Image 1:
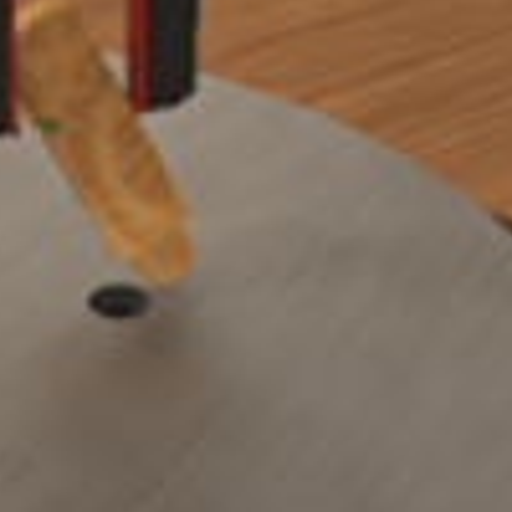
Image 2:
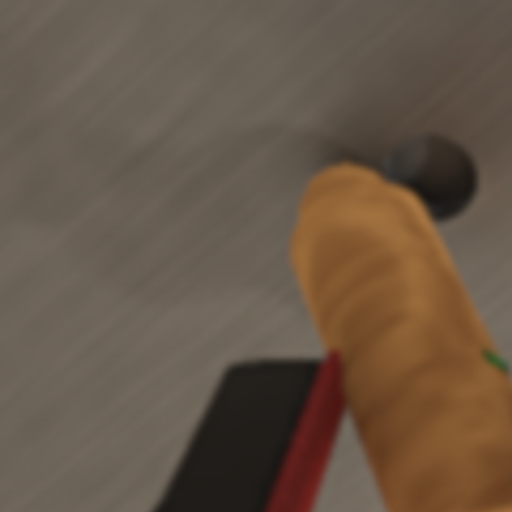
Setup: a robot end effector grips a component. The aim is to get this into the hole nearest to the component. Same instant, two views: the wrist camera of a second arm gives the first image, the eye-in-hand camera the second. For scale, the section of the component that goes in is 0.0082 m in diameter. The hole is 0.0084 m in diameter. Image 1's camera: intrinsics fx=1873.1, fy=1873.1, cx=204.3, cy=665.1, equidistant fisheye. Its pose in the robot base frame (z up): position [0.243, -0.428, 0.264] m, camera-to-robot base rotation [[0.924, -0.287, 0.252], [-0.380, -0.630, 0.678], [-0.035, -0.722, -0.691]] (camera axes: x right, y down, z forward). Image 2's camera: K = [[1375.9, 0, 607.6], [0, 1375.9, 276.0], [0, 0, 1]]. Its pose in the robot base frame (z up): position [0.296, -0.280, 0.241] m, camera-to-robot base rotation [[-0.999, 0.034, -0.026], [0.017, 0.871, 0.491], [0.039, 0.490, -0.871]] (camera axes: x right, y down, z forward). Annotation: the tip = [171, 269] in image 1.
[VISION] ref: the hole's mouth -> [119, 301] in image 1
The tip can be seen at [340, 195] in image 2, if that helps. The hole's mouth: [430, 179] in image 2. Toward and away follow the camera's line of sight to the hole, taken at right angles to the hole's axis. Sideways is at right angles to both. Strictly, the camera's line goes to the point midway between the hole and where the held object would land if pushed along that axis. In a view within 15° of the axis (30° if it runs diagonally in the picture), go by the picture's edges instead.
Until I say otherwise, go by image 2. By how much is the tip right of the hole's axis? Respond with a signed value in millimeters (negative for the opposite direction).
-6.7

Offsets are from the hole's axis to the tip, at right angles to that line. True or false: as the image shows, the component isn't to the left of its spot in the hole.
False

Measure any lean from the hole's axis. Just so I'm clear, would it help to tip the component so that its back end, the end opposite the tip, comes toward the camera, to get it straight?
Yes

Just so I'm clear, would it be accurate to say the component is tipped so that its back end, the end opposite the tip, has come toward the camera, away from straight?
No

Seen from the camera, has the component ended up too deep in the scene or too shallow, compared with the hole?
Too deep

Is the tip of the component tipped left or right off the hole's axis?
left
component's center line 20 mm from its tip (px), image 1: [100, 146]
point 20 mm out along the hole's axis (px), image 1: [119, 170]
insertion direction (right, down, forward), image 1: [-0.03, 0.70, 0.72]
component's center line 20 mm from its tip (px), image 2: [409, 349]
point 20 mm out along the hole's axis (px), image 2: [398, 280]
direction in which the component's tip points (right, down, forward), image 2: [-0.39, -0.62, 0.68]
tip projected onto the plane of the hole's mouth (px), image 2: [346, 181]
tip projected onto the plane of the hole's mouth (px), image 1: [171, 289]

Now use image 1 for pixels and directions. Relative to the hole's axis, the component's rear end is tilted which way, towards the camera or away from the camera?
away

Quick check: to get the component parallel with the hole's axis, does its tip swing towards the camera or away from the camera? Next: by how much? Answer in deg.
7° away
